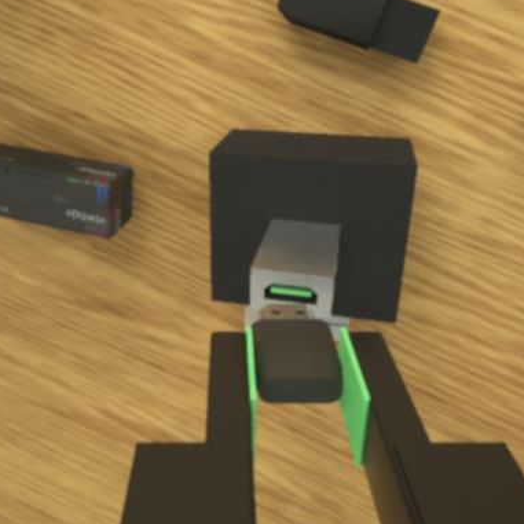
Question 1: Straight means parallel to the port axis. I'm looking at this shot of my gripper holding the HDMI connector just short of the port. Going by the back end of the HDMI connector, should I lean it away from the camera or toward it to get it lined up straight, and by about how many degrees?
Away from the camera, 2°
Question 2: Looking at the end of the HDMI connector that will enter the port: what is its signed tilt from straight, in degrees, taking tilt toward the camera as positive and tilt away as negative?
-2°
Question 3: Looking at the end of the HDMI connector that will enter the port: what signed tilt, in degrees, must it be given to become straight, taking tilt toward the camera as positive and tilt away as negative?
2°
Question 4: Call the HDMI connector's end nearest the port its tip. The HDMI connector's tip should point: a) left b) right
b
